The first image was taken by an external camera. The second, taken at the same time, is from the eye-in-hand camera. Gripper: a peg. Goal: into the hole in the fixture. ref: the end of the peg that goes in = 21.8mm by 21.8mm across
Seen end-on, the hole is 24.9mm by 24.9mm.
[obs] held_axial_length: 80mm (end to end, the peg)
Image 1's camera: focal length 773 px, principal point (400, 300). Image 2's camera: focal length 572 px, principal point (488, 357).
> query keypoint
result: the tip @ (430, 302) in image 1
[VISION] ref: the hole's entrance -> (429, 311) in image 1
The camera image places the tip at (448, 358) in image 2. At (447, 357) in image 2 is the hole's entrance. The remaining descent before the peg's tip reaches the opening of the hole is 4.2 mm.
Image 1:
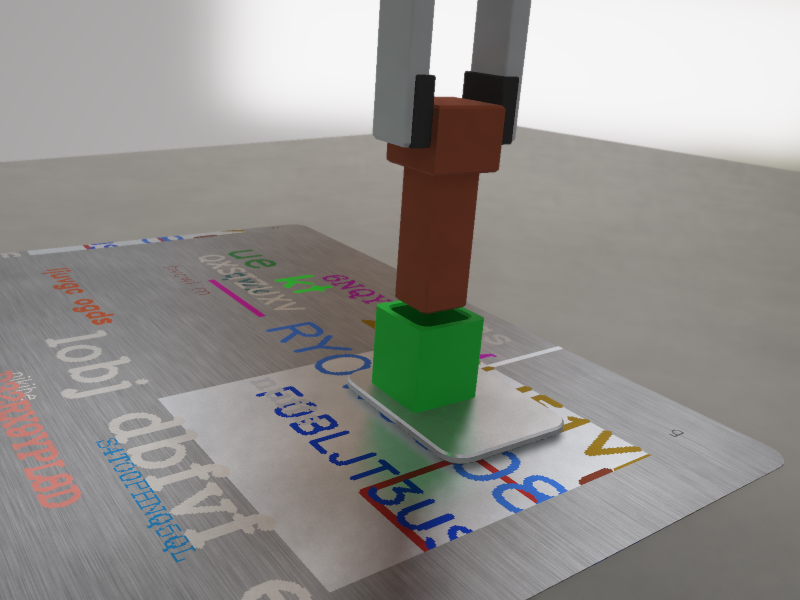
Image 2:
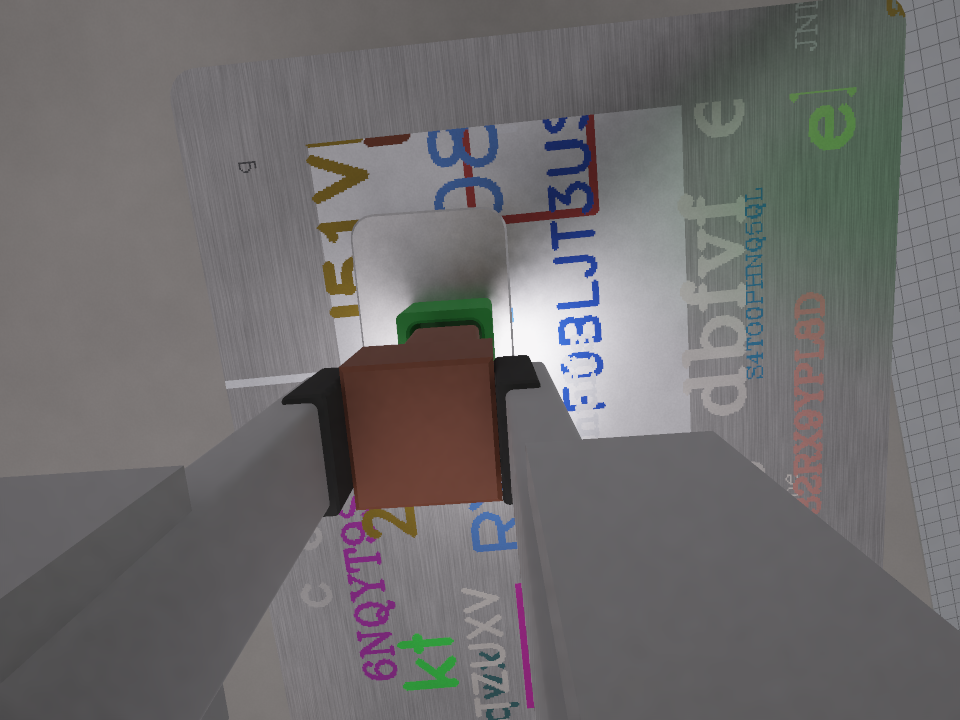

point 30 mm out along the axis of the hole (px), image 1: (436, 240)
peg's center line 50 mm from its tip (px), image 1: (440, 180)
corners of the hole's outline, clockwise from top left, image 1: (387, 306), (435, 297), (472, 317), (423, 326)
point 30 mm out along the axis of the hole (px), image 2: (439, 378)
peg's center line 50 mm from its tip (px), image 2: (435, 398)
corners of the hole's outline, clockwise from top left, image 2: (407, 324), (480, 319), (485, 390), (414, 394)
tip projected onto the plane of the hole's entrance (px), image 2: (449, 355)
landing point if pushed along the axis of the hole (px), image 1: (429, 312)
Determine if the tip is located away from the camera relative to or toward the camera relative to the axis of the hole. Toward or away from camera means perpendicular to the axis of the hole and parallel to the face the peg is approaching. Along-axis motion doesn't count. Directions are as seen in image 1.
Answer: toward
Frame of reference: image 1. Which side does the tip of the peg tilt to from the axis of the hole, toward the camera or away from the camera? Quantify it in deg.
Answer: 0°
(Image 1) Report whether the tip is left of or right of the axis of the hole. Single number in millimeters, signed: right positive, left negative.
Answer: -0.2
